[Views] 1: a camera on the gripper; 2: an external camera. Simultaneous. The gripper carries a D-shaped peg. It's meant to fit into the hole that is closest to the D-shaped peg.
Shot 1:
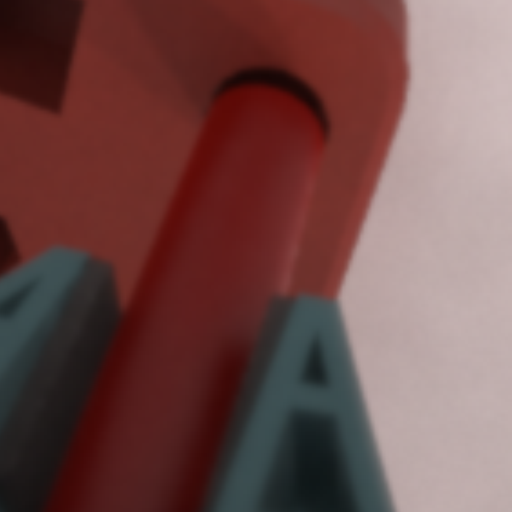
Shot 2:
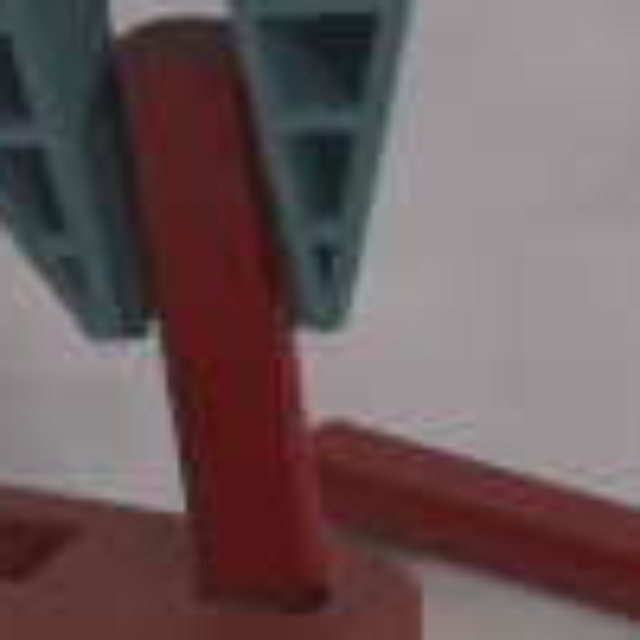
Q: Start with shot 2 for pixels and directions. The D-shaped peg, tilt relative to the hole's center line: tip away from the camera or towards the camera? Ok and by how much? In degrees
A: Away, 9°

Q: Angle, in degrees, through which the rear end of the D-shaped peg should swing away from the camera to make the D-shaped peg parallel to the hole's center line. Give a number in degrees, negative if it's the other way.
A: 9

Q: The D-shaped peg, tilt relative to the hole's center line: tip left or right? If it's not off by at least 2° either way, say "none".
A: Right

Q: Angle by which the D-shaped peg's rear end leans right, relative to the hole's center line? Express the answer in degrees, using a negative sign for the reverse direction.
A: -7

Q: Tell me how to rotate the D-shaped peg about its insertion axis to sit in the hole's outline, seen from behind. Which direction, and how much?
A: Clockwise, 14 degrees
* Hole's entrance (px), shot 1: [267, 123]
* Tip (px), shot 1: [264, 135]
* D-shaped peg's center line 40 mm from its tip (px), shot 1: [151, 475]
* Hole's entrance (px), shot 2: [262, 591]
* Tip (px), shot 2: [262, 567]
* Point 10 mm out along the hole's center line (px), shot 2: [261, 489]
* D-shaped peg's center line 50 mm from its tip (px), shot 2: [185, 65]
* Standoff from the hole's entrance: 2.4 mm
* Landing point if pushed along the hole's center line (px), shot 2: [262, 592]
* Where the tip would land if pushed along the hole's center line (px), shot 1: [266, 123]
